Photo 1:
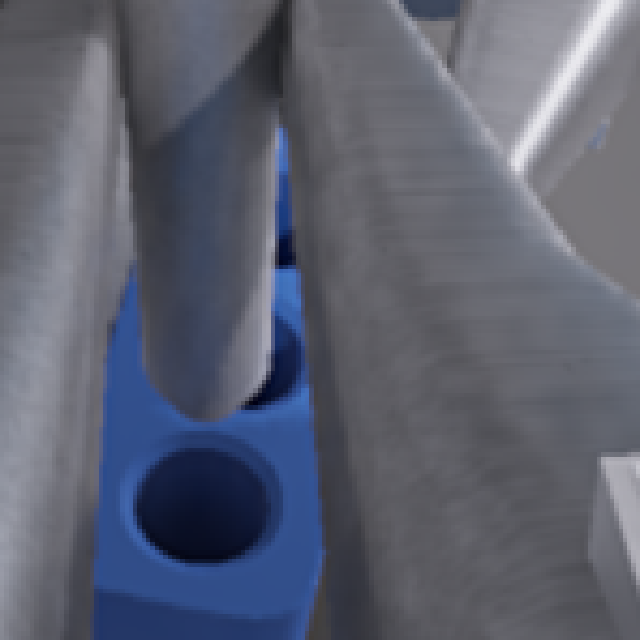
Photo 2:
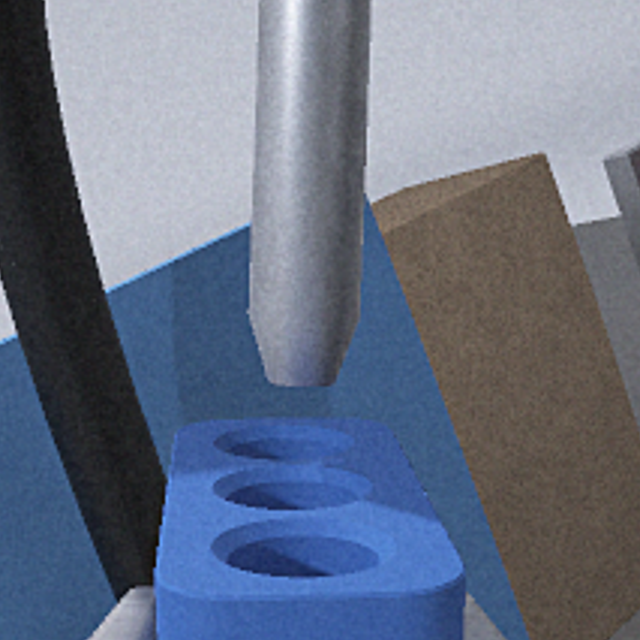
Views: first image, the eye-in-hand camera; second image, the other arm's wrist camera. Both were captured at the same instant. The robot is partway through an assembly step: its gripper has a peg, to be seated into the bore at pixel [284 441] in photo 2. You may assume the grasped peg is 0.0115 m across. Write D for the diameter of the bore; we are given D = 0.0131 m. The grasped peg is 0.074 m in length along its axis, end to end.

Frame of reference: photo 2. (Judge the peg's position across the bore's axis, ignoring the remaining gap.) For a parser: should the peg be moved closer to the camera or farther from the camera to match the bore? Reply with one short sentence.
It should be moved farther from the camera.

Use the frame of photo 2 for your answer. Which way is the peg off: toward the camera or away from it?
Toward the camera, 7.4 mm.

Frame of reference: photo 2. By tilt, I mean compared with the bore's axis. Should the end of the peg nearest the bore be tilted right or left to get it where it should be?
right

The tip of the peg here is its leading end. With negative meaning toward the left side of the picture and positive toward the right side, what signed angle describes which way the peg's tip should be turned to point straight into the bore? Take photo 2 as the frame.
+2.2°

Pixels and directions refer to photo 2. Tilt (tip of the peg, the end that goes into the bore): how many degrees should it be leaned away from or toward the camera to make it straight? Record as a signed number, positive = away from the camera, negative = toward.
3.3°

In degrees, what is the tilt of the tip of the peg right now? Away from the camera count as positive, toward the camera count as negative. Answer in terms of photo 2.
-3.3°
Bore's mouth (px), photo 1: (202, 500)
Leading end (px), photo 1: (206, 391)
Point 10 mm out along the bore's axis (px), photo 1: (206, 452)
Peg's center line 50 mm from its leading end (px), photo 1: (201, 74)
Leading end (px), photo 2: (301, 382)
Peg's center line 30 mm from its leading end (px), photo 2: (312, 90)
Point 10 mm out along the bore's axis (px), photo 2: (283, 352)
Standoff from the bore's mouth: 8.2 mm
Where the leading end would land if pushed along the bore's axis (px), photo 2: (301, 458)
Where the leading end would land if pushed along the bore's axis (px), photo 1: (202, 432)
